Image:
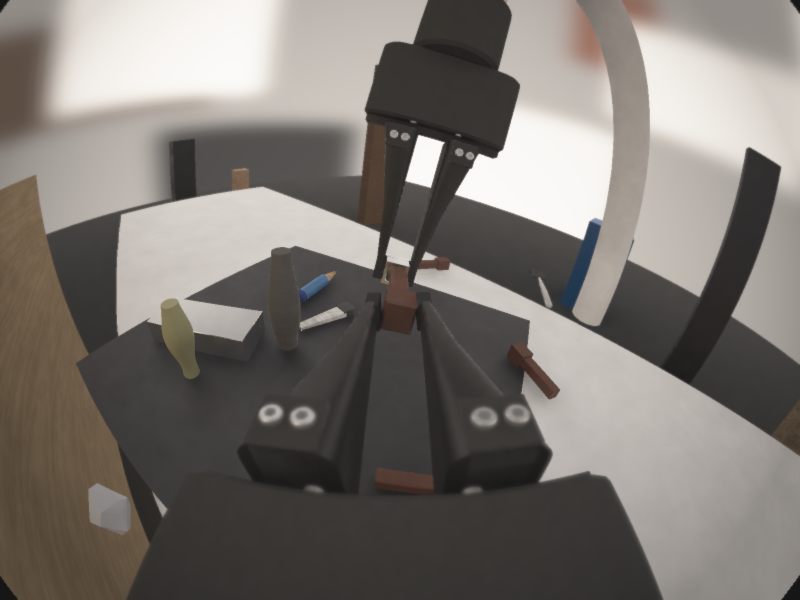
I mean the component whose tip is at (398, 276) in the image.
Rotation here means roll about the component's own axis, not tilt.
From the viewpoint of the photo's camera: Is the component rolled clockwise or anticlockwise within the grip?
clockwise
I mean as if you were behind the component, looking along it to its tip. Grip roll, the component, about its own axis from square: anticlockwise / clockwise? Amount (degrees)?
clockwise, 14°
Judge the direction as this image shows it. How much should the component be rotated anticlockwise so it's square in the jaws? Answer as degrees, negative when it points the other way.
14
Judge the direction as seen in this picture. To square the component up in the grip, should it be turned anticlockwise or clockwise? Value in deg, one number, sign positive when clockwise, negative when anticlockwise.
-14
